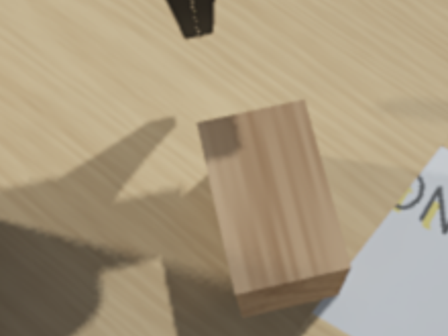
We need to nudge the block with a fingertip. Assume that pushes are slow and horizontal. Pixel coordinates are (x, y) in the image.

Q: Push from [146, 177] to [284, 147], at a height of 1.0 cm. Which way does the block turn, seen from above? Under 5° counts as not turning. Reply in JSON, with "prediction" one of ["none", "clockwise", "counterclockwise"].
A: {"prediction": "clockwise"}
